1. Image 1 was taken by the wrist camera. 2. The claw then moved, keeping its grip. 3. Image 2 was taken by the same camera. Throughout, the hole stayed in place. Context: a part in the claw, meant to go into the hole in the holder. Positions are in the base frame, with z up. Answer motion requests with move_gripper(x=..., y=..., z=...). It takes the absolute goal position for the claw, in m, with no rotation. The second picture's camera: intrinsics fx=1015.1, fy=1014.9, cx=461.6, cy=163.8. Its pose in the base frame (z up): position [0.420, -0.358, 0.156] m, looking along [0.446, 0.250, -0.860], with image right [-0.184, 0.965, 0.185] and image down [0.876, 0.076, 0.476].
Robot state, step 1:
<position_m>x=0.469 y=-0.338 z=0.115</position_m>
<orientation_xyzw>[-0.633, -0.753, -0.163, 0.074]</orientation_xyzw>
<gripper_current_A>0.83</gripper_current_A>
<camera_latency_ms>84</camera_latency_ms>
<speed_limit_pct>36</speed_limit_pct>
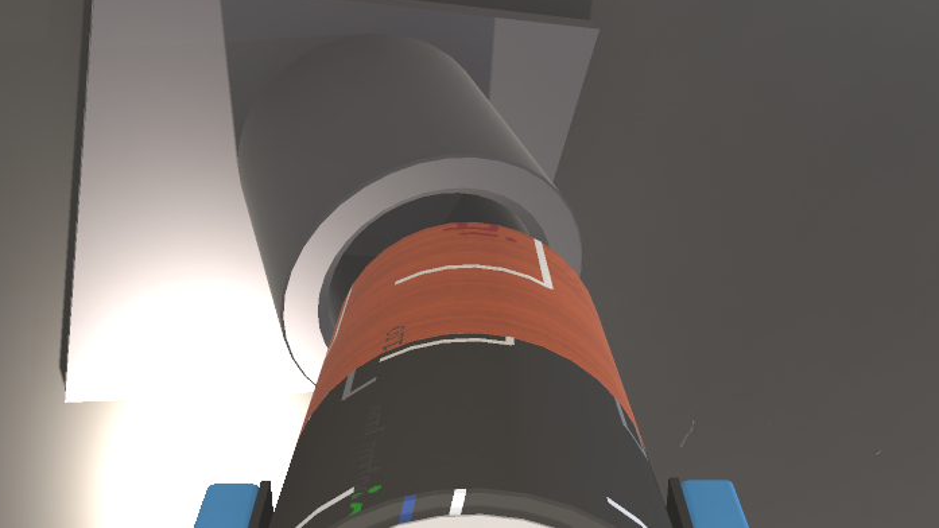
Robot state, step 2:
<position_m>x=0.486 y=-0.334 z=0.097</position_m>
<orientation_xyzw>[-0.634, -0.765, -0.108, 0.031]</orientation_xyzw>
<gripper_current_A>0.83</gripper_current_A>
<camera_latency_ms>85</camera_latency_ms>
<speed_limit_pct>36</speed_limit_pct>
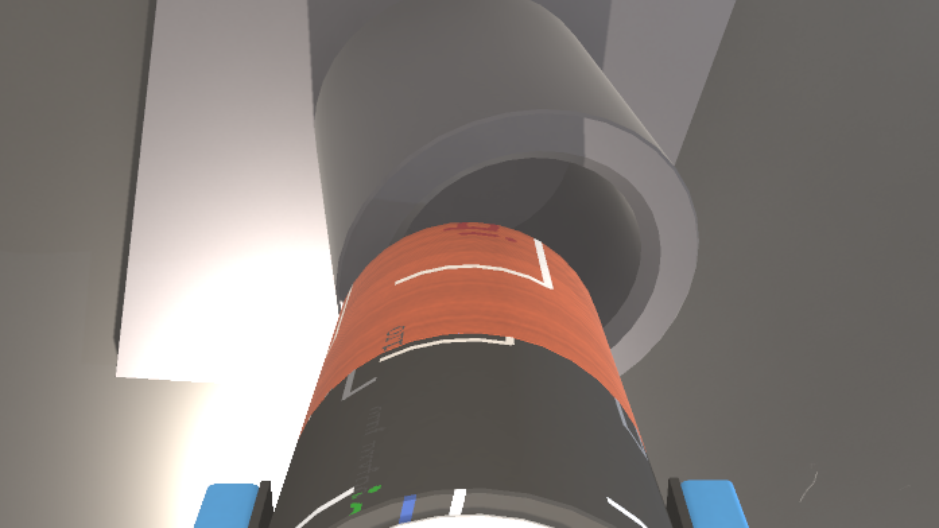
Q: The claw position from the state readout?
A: x=0.486 y=-0.334 z=0.097
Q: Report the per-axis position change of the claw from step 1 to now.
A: x=0.017 y=0.004 z=-0.018
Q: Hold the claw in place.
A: move_gripper(x=0.486, y=-0.334, z=0.097)
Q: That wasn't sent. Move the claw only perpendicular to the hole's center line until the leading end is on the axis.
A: move_gripper(x=0.481, y=-0.326, z=0.097)
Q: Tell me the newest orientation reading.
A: [-0.634, -0.765, -0.108, 0.031]
